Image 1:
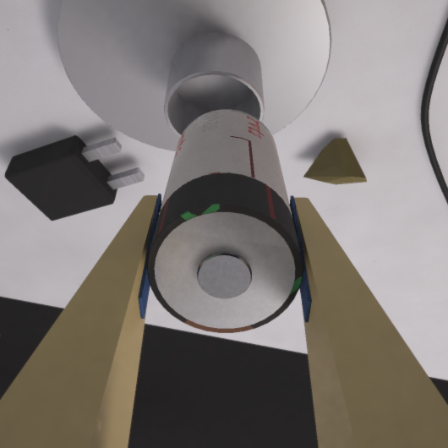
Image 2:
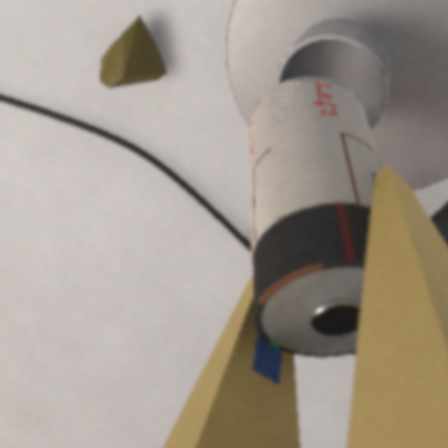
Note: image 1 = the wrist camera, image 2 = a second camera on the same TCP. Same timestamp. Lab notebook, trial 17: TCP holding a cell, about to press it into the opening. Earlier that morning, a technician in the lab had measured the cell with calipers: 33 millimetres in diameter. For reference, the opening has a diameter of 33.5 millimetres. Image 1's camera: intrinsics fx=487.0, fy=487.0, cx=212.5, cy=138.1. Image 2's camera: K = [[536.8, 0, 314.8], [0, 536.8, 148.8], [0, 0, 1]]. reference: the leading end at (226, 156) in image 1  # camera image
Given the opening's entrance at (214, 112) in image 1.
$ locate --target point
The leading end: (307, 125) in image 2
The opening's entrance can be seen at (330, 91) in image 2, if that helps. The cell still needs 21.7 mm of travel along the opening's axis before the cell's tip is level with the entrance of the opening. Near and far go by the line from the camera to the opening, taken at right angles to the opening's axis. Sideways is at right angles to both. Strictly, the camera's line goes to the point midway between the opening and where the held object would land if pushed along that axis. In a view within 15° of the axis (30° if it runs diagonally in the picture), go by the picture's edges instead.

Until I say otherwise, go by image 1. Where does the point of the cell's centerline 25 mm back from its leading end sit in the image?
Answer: (225, 192)

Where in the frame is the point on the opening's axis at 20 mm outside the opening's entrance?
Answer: (212, 152)

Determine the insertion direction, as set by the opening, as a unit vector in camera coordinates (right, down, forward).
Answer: [0.03, -0.68, 0.73]

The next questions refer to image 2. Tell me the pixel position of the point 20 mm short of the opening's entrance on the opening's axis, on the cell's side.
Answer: (321, 114)

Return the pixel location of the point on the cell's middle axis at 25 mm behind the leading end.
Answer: (317, 187)

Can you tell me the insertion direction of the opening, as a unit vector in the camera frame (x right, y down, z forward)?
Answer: [0.16, -0.42, 0.89]

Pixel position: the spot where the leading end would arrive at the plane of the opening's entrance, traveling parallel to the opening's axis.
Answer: (319, 99)

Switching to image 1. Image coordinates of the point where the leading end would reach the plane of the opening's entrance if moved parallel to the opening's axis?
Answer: (226, 113)

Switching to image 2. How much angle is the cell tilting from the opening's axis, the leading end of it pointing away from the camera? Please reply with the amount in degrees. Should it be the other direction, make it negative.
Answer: -9

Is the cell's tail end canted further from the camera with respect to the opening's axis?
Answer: yes

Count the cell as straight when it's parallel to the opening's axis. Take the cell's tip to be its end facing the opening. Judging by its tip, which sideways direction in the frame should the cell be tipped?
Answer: Right

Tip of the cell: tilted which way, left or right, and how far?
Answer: 20° to the left

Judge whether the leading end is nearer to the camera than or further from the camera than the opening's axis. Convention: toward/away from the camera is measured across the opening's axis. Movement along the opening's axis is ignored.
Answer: further

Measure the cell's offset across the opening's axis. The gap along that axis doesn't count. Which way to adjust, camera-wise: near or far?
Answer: Near.

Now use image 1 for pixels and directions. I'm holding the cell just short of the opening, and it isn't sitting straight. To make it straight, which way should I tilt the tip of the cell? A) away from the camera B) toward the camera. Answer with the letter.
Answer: B

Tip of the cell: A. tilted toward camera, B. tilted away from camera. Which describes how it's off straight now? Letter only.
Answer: B
